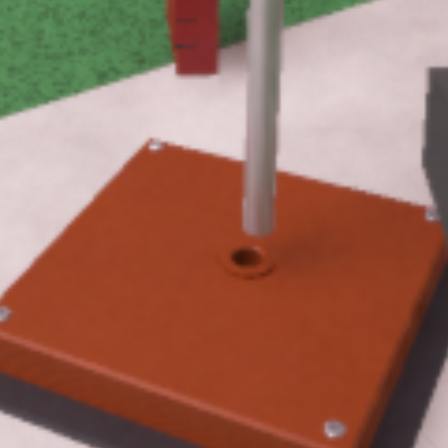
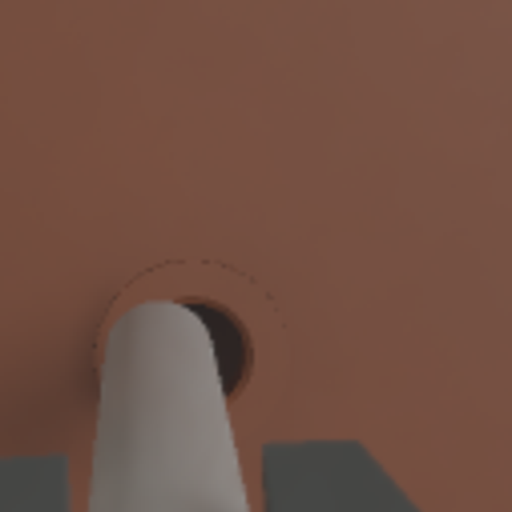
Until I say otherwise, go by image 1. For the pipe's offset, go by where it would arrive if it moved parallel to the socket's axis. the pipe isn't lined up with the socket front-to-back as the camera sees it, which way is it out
forward, toward the camera
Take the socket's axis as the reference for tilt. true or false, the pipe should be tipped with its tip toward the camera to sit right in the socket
false
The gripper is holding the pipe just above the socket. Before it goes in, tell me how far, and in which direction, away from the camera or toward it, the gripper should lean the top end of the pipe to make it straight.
2 degrees, toward the camera
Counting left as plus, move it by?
3 mm
